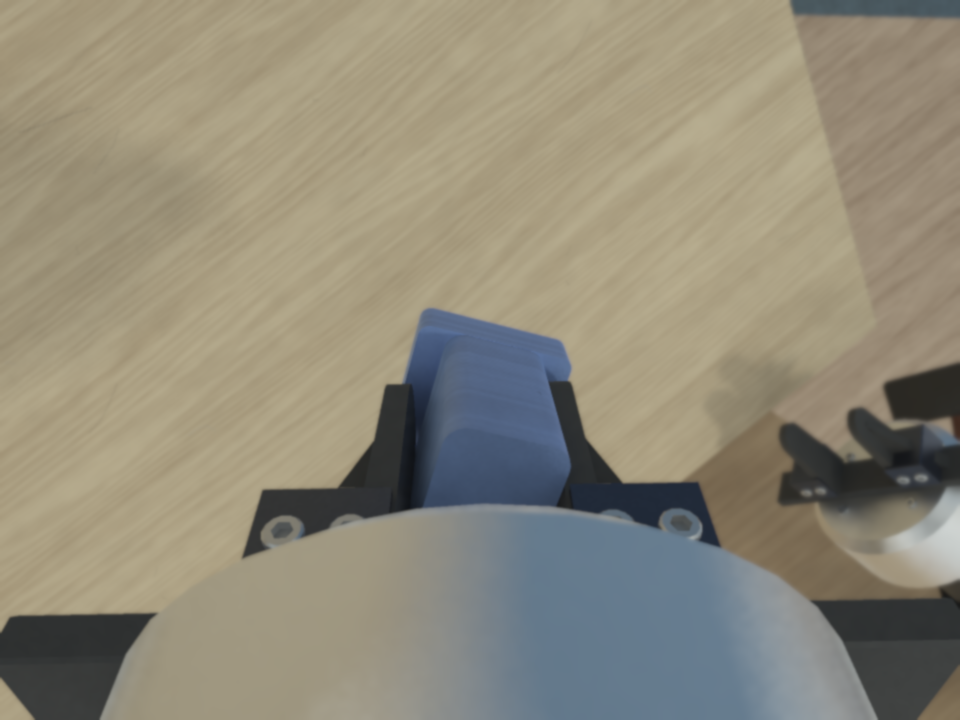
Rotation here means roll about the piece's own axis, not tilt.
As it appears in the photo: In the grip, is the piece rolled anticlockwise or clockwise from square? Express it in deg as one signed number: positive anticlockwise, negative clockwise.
-16.6
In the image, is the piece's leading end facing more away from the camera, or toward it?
Away
